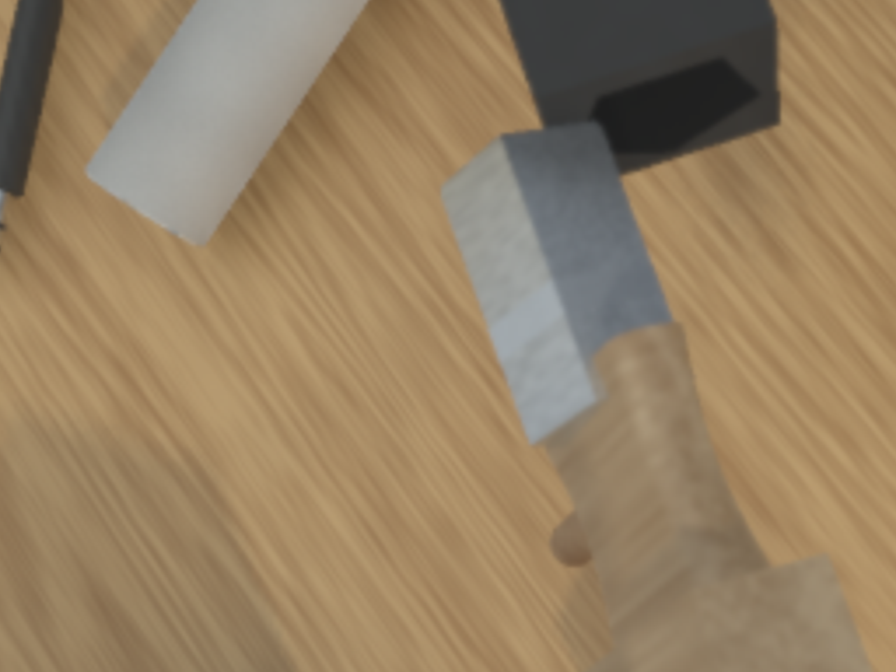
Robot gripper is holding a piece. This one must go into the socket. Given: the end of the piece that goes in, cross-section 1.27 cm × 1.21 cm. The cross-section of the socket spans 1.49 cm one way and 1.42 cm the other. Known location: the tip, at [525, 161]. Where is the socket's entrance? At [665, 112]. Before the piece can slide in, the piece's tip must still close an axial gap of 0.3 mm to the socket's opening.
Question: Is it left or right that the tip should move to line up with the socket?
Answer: right
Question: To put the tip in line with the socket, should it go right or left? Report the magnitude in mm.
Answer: 11 mm right
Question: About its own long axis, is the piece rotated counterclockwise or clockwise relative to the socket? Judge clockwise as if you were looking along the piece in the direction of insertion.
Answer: clockwise
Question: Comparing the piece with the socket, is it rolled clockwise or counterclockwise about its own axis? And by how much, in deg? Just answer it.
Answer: 26° clockwise
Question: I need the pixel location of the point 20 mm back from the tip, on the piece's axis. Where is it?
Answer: [617, 411]
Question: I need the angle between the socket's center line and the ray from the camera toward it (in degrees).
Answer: 67
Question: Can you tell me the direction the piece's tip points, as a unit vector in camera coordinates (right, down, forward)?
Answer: [-0.35, -0.93, 0.14]
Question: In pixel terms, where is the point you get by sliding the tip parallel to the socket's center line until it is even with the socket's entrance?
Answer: [524, 157]
